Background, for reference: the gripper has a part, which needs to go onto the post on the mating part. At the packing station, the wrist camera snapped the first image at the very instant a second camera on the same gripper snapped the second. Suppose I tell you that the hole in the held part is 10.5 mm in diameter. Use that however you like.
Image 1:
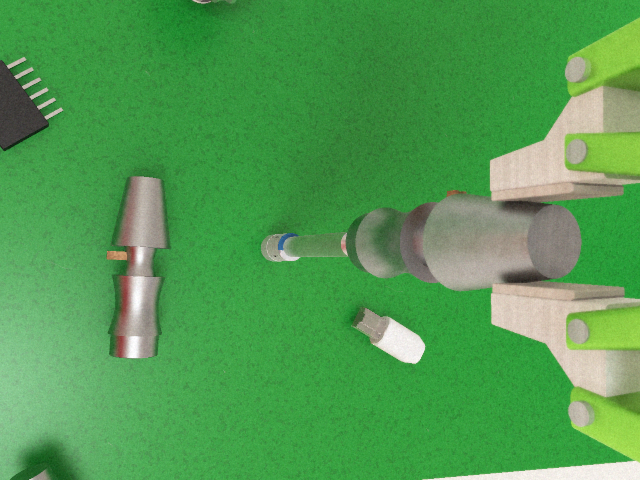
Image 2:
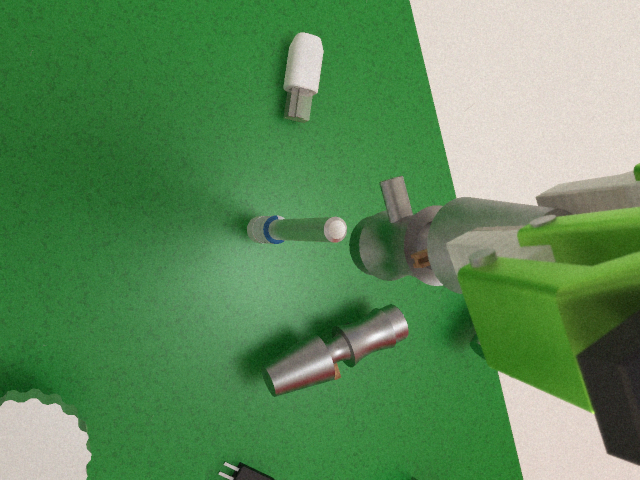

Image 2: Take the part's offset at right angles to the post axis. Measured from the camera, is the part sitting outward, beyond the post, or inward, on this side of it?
Outward
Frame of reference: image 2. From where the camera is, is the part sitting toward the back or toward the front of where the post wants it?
back
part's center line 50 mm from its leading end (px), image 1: (471, 242)
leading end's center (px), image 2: (375, 245)
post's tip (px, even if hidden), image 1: (353, 243)
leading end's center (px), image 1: (371, 242)
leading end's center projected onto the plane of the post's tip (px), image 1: (340, 244)
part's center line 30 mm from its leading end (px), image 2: (428, 245)
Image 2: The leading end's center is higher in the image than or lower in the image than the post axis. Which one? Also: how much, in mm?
lower, 5 mm
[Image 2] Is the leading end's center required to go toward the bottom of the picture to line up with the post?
no
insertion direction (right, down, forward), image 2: [-0.41, -0.02, 0.91]
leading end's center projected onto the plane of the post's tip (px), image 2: (342, 243)
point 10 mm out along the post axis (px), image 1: (366, 243)
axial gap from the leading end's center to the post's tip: 24 mm
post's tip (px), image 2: (337, 229)
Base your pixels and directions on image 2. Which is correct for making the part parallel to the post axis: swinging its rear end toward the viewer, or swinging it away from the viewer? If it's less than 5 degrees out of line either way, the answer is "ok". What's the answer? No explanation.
ok
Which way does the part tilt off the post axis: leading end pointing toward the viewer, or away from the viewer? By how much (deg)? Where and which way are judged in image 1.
toward, 1 degree
